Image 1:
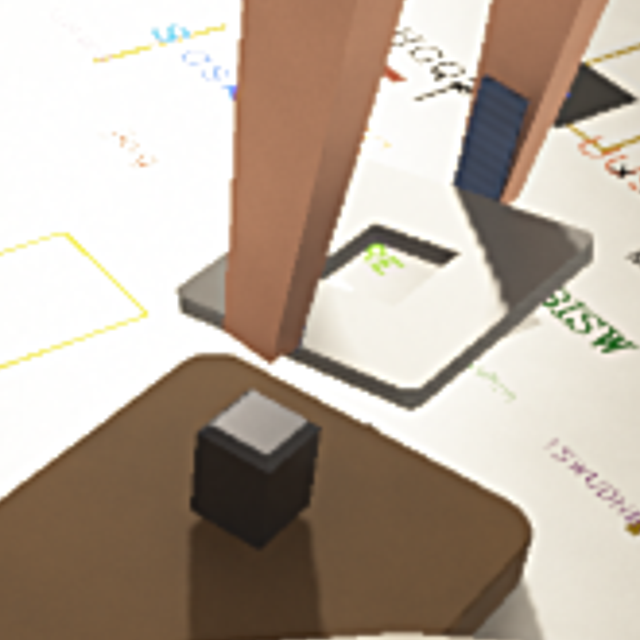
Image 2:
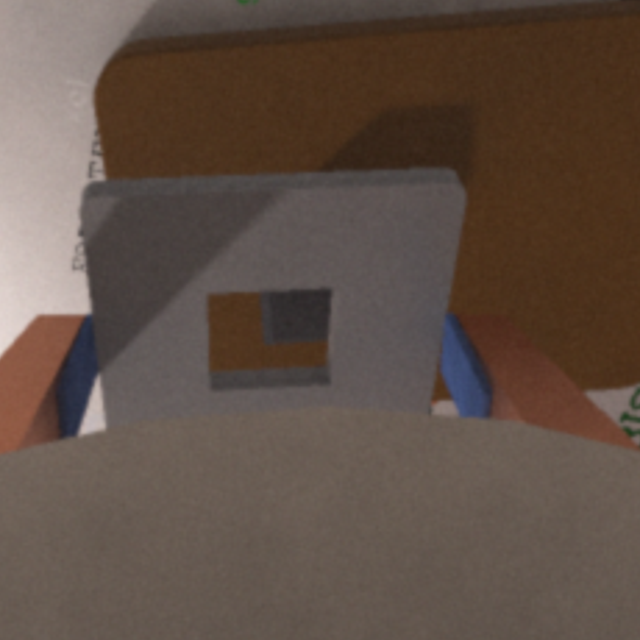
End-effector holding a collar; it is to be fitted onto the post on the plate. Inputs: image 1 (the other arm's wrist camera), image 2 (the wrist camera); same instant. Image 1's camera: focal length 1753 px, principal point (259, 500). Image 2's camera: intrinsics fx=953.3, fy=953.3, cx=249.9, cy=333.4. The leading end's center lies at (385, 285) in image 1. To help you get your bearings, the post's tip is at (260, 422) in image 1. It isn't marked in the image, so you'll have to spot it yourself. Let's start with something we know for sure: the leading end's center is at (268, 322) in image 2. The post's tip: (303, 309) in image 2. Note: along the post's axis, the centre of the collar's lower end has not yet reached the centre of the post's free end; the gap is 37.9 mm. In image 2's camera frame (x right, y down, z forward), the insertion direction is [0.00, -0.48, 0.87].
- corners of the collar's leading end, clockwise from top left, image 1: (172, 312), (360, 176), (599, 257), (414, 415)
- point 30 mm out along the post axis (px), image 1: (274, 294)
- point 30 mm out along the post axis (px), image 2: (312, 391)
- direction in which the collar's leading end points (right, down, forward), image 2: [-0.09, -0.63, 0.77]
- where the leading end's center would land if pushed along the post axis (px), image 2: (265, 227)
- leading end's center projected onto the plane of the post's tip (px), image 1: (357, 448)
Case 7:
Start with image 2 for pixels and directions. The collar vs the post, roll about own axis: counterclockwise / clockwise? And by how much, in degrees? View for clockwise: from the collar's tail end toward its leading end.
5° clockwise
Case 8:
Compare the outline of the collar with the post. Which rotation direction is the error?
Clockwise
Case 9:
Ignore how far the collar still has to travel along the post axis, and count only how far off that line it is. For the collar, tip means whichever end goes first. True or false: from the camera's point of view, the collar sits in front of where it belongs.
True
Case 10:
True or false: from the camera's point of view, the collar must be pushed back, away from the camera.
True
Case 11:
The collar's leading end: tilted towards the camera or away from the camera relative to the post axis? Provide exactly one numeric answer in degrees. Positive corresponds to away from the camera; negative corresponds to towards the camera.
-11
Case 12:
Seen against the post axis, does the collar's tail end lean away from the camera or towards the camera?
away
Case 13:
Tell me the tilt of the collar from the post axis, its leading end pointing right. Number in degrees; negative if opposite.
-4
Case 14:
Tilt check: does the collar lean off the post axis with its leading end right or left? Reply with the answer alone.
left
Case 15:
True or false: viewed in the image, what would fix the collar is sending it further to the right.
True
